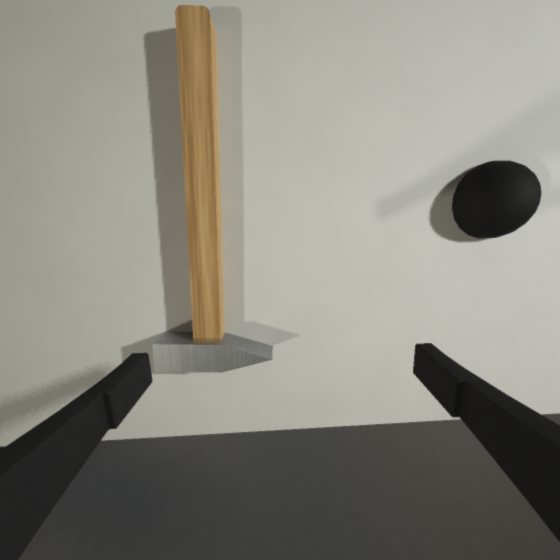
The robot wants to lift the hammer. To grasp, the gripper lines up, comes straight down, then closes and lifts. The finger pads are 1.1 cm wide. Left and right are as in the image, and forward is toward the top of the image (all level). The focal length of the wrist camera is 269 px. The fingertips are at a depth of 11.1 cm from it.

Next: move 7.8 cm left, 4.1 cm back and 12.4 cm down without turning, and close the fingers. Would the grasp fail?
No.

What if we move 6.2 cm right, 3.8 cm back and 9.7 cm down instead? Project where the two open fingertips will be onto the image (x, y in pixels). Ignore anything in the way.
(289, 344) and (425, 340)

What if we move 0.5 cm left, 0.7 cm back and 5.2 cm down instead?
(183, 331) and (361, 325)
